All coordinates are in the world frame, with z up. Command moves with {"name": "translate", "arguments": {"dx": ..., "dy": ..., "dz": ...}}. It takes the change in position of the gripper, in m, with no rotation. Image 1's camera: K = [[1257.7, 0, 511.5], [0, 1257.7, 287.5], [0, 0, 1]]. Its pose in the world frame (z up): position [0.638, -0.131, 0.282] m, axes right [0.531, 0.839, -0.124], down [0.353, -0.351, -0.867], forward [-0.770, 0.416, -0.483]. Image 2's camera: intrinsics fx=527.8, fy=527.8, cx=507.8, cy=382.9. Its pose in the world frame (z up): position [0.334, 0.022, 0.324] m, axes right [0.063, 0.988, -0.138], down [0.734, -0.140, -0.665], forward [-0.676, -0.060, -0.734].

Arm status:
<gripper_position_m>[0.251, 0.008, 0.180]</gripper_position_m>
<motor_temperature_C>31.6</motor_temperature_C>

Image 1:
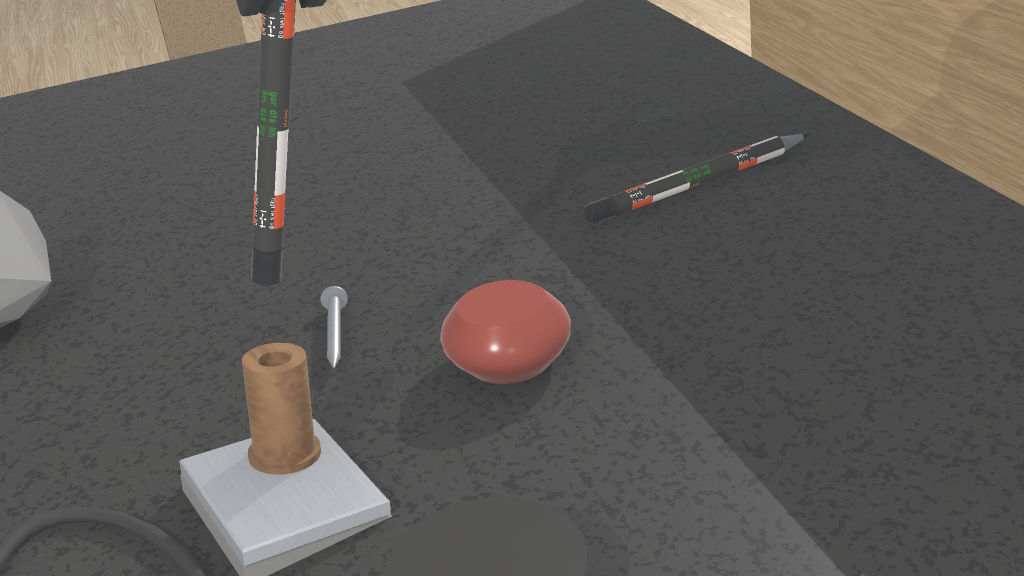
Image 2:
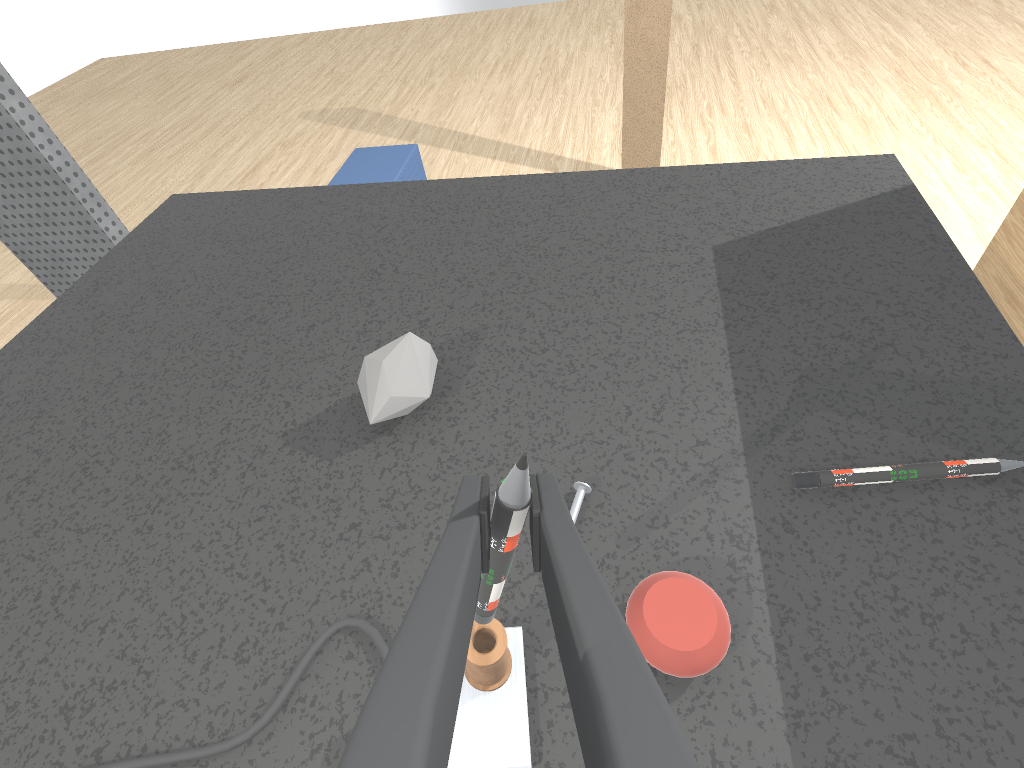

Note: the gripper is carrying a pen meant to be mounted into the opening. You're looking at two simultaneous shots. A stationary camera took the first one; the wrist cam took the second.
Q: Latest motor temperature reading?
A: 31.6 C
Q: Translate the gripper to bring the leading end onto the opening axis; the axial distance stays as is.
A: {"name": "translate", "arguments": {"dx": 0.003, "dy": -0.001, "dz": 0.000}}
